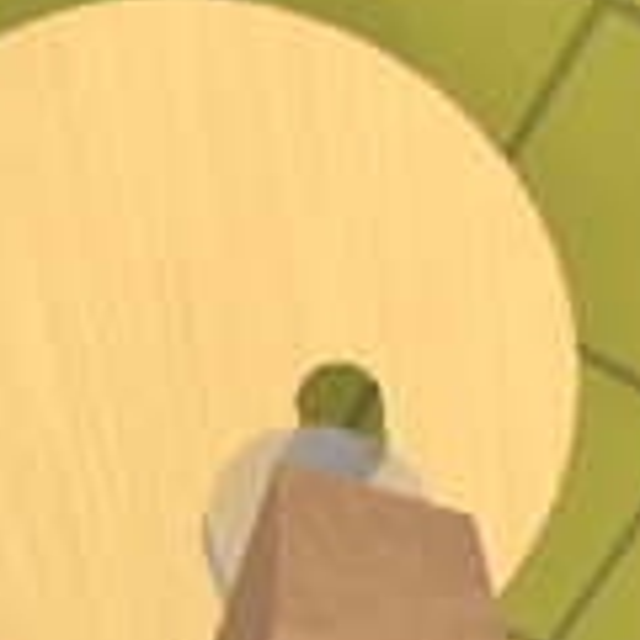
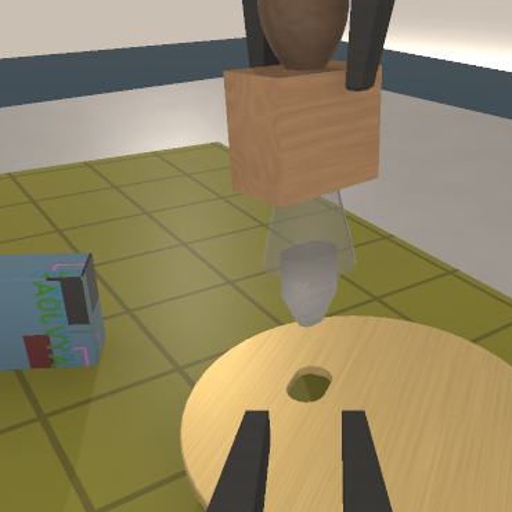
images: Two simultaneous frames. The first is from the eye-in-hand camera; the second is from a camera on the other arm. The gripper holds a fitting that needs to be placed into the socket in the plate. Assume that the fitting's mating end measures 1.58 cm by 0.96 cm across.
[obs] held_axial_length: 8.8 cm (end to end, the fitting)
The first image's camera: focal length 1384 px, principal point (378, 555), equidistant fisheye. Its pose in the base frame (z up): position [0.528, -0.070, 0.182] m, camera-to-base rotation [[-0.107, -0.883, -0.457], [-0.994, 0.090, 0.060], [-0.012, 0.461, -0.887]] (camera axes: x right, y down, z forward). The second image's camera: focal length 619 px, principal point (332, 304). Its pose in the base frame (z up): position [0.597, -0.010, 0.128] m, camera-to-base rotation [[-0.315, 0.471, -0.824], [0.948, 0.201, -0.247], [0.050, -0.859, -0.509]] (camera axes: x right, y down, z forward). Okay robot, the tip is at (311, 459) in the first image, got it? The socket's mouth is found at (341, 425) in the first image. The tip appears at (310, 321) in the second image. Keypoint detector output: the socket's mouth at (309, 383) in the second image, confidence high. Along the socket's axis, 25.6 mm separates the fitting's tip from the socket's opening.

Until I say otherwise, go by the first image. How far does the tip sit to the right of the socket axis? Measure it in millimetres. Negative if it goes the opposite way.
-3.1

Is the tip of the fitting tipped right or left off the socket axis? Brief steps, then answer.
Tip at (311, 459)
30 mm back along its center line: (316, 599)
If it were straight, that would be at (292, 590)
The difference has a component of 24.9 px right
At about 11.01 px/mm, that's 24.9 / 11.01 = 2.3 mm
Its tail end leans asin(2.3 / 30) = 4° that way, so its tip points left
Final answer: left

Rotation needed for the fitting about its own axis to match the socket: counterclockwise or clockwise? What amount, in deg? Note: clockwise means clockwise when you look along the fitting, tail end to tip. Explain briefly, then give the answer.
Across its tip, its midline runs from (292, 453) to (330, 464)
Matched to the socket, that would run from (291, 461) to (330, 456)
So it's rolled about 26° clockwise
Final answer: 26 degrees counterclockwise

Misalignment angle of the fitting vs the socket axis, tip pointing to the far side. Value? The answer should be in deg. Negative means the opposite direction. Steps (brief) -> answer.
If it were straight, the fitting would be seen about 24° from end-on
It's seen about 25° from end-on
Its tail end leans 25 - 24 = 1° to the far side, so its tip points to the near side
Final answer: -1

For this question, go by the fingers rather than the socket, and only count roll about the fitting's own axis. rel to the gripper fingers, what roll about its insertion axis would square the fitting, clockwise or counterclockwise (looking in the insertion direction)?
counterclockwise

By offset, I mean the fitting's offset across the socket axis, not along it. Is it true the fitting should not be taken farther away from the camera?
No

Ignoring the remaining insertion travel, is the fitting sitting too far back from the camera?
No.
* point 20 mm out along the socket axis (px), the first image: (335, 490)
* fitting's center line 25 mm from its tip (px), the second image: (308, 230)
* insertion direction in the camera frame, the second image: [-0.05, 0.86, 0.51]
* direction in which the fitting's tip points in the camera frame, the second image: [0.00, 0.89, 0.46]
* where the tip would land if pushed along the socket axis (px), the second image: (307, 397)
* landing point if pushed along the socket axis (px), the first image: (322, 380)

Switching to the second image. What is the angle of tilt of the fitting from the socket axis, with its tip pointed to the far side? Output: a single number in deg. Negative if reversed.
-3

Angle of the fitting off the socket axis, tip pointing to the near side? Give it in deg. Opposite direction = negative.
3
